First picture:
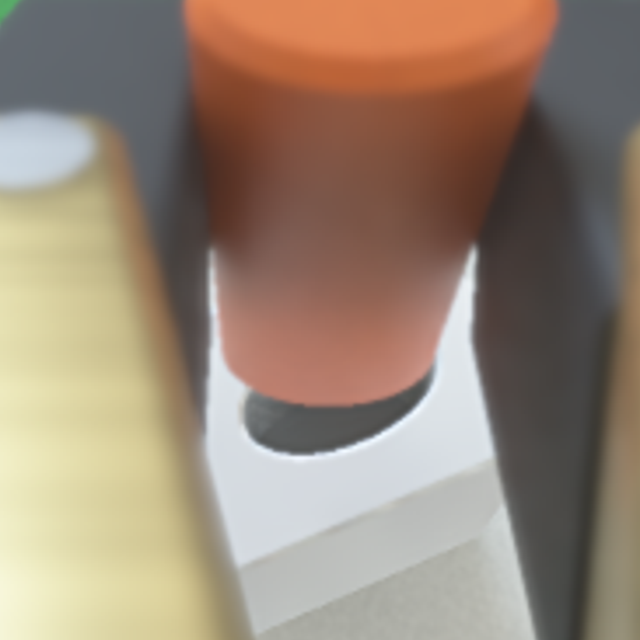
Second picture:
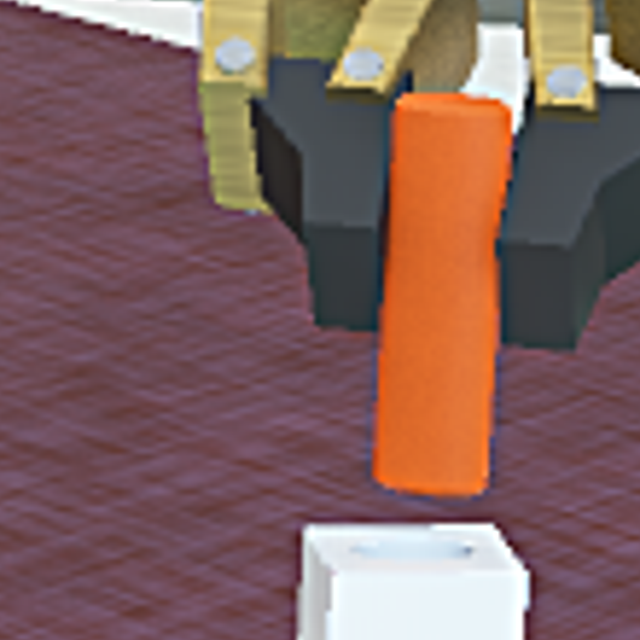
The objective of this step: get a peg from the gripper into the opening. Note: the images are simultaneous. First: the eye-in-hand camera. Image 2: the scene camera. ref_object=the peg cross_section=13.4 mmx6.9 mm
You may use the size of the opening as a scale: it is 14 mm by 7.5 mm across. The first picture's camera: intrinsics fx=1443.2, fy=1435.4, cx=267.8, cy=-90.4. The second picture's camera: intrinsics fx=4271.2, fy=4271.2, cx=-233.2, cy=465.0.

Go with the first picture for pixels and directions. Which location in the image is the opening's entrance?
(341, 387)

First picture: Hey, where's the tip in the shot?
(327, 353)

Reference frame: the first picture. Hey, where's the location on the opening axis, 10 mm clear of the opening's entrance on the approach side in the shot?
(348, 345)

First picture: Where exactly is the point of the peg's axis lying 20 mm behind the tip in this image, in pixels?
(340, 246)

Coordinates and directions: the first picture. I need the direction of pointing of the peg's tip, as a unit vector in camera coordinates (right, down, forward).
[0.00, 0.54, 0.84]

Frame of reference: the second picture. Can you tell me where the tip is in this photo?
(428, 488)

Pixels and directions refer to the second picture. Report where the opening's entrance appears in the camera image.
(414, 548)

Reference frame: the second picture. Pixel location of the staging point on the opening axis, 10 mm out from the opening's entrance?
(419, 468)

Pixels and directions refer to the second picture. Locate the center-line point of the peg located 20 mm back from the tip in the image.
(439, 325)

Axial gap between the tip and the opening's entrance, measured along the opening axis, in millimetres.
7.7 mm

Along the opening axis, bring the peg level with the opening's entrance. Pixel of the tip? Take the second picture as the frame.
(424, 550)

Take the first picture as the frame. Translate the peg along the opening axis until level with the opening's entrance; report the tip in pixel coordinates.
(323, 384)

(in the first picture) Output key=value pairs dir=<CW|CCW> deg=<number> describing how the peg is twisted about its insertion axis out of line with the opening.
dir=CW deg=22

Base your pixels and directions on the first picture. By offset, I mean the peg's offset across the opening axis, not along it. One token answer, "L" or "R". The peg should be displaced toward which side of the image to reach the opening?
R

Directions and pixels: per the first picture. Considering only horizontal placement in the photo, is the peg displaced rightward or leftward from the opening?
It's displaced leftward.
